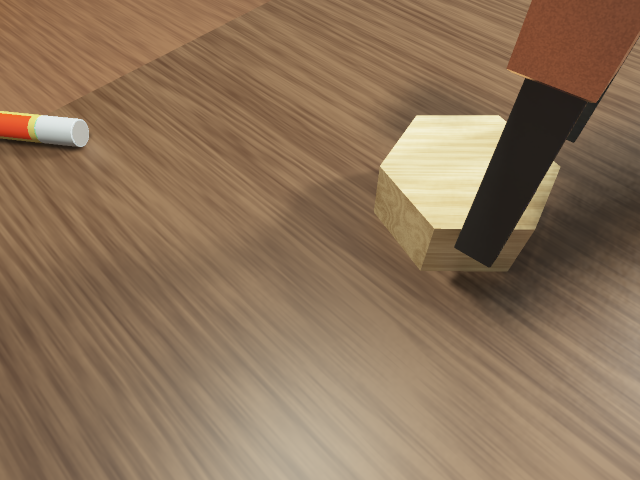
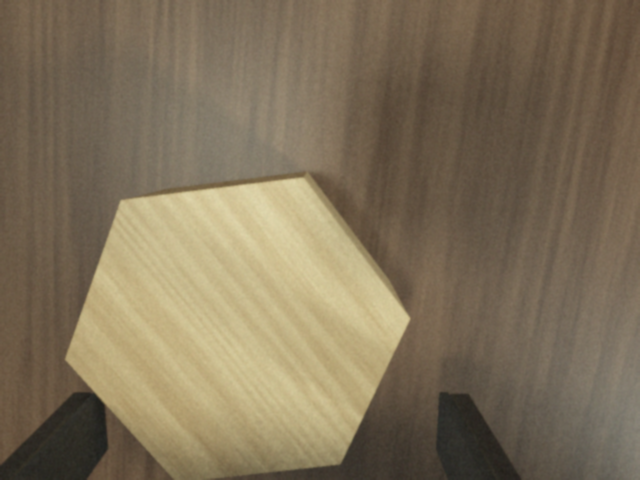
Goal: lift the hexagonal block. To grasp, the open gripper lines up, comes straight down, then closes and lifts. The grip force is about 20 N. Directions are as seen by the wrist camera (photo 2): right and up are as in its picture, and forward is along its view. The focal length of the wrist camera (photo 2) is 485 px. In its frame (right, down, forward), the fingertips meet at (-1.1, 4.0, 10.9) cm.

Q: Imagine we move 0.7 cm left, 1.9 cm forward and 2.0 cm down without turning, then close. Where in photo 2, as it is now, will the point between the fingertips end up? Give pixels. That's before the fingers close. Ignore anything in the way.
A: (253, 469)

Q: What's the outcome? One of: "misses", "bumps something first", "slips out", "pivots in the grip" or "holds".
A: misses

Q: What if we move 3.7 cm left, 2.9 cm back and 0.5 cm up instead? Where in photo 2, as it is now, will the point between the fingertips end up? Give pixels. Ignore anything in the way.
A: (28, 455)
